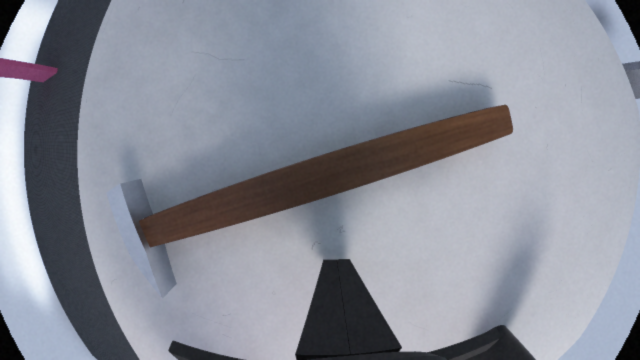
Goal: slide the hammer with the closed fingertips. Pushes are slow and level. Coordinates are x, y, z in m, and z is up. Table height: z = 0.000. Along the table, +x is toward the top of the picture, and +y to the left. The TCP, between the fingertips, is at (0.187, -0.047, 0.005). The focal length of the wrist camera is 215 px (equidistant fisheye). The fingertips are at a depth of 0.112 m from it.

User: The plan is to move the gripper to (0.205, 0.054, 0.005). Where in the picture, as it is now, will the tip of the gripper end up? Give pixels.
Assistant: (169, 225)

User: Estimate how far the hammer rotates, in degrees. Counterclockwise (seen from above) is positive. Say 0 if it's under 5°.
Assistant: 10

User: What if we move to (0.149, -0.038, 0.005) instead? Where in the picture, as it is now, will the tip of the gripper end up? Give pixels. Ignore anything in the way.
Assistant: (319, 313)

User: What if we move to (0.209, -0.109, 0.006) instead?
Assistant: (442, 222)
